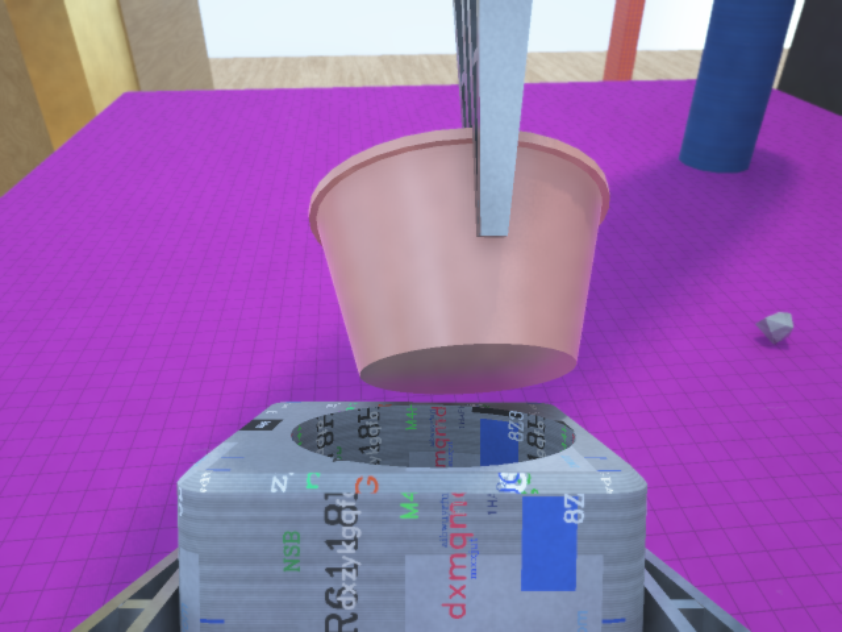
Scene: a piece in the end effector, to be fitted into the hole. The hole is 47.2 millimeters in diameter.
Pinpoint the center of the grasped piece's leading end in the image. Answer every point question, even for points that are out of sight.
(467, 373)
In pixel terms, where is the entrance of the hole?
(432, 429)
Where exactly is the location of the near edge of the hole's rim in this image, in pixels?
(427, 467)
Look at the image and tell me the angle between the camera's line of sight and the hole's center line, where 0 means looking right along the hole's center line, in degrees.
77.8°
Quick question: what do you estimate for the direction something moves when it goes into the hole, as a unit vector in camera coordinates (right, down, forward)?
[-0.01, 1.00, 0.06]
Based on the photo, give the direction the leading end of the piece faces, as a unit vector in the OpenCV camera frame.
[0.04, 0.96, -0.29]
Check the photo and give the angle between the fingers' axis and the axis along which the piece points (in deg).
20.5°
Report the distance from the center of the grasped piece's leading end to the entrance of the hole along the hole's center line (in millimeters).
7.5 mm
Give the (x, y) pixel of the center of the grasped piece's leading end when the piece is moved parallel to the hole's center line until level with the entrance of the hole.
(466, 410)
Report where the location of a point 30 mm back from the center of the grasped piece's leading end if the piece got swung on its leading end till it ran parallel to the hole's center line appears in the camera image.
(468, 218)
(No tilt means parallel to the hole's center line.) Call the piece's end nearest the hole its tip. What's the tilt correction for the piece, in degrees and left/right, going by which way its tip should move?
3.6° left
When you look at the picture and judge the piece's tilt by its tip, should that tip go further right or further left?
The tip should go further left.
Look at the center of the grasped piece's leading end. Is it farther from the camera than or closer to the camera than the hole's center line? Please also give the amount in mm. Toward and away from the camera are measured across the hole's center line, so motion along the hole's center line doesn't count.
farther, 17.4 mm
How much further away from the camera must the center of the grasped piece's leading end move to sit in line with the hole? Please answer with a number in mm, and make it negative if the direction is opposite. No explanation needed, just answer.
-17.4
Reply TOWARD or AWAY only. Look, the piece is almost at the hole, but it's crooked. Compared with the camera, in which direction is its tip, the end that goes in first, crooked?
TOWARD
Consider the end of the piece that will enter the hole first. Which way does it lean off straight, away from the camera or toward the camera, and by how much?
Toward the camera, 20.2°
